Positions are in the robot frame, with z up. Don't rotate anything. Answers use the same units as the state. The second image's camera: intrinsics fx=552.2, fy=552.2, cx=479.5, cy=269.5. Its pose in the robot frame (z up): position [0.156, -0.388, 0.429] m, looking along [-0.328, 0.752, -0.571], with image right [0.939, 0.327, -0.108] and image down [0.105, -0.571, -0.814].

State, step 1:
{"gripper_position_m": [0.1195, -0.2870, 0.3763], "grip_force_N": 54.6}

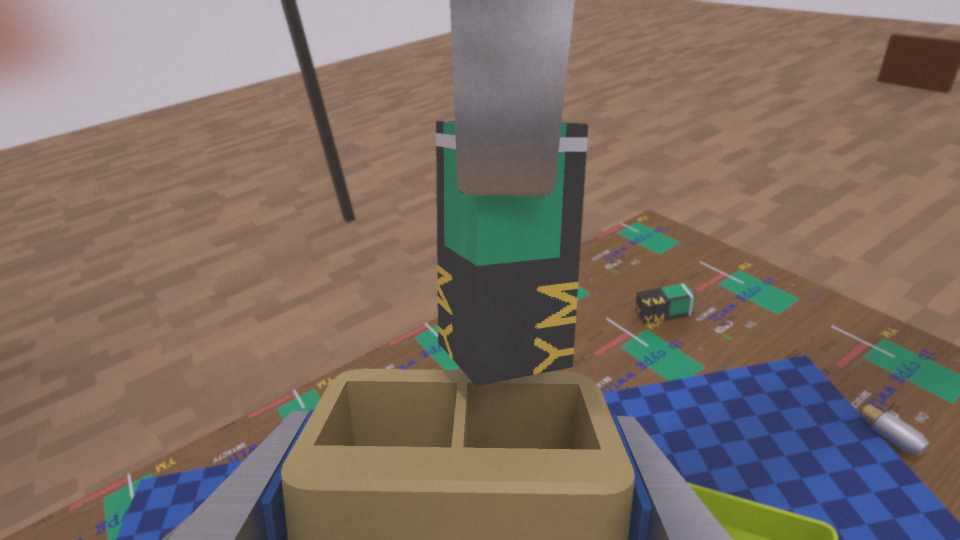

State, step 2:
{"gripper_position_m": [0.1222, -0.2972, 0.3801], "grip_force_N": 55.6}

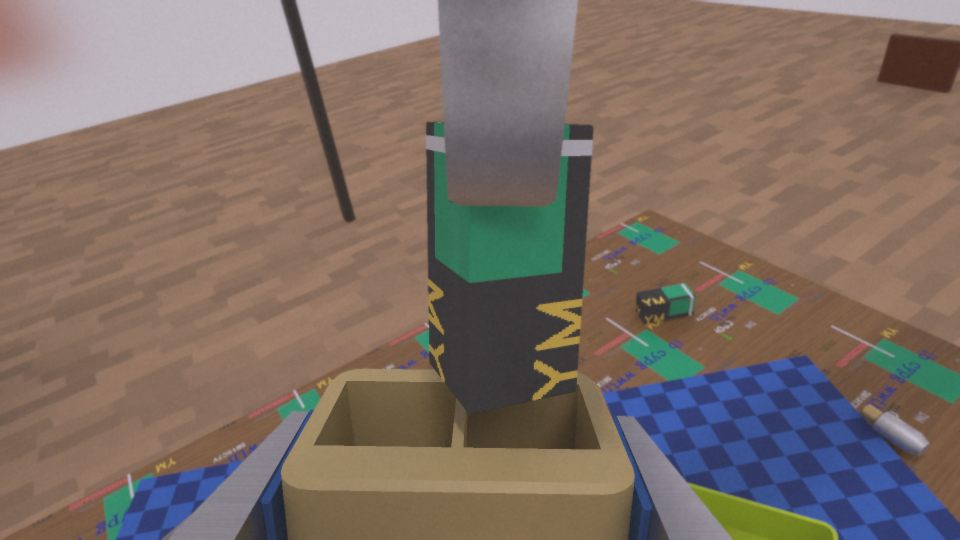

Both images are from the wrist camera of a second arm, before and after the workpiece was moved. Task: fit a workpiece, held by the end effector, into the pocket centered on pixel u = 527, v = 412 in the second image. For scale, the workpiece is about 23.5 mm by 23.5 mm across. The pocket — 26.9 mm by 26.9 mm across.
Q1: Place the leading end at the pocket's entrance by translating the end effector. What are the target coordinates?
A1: [0.1281, -0.2979, 0.3714]
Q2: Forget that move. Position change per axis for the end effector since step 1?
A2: [0.0027, -0.0102, 0.0038]
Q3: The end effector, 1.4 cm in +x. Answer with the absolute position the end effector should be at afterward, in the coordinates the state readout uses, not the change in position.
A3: [0.1362, -0.2972, 0.3801]
